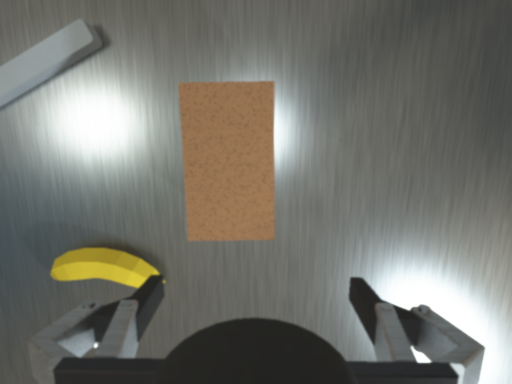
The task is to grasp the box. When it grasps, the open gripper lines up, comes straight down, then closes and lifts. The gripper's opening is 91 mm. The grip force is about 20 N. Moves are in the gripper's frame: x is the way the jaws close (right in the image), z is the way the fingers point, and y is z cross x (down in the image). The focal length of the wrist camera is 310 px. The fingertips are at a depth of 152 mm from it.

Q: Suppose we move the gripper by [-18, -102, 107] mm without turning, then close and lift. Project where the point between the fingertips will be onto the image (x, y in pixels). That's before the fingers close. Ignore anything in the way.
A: [234, 92]

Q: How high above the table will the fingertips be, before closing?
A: 60 mm

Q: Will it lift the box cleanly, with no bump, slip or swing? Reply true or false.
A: true
